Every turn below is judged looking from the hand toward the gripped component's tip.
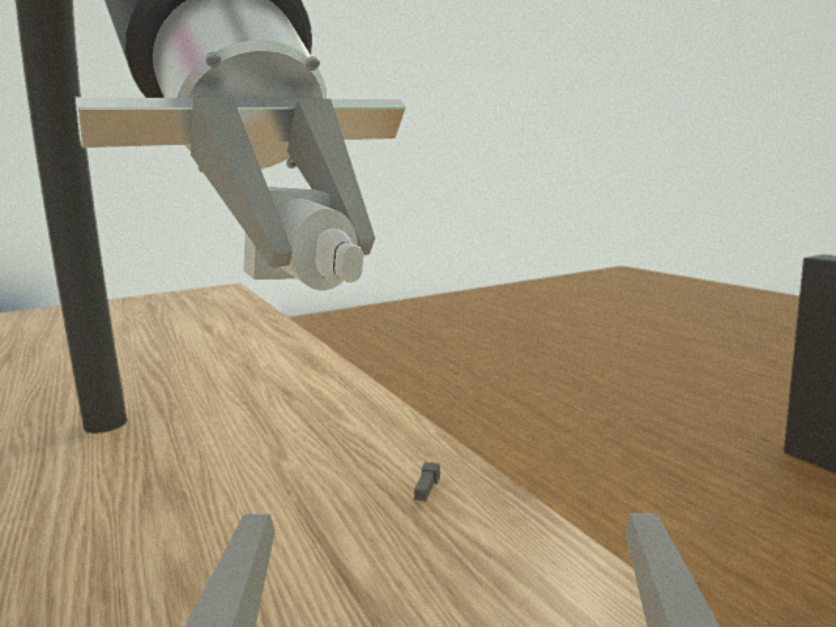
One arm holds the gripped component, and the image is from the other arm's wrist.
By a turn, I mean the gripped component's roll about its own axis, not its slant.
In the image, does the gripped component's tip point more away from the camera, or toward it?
toward
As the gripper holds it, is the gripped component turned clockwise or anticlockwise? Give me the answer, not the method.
anticlockwise
